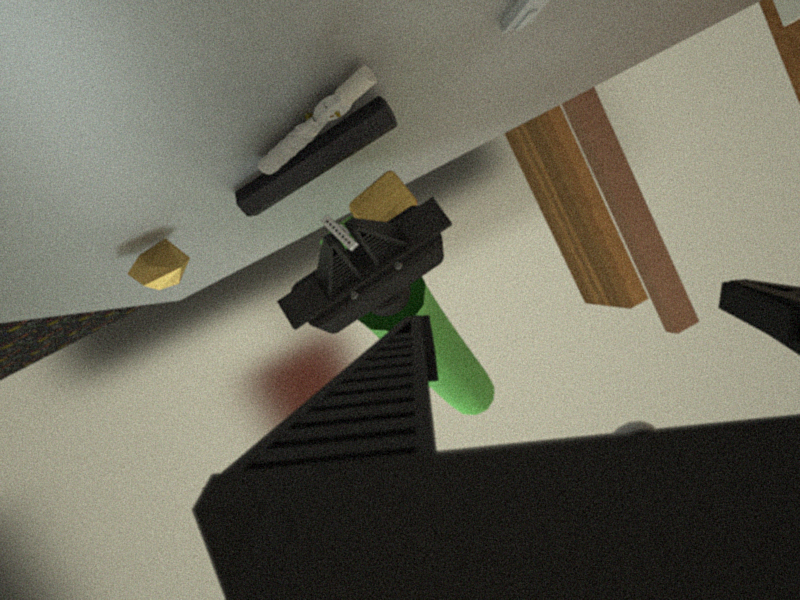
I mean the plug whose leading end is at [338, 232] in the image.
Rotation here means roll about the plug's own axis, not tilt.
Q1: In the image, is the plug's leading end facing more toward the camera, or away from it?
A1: Toward

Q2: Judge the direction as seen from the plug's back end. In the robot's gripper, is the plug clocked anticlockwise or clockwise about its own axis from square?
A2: Clockwise
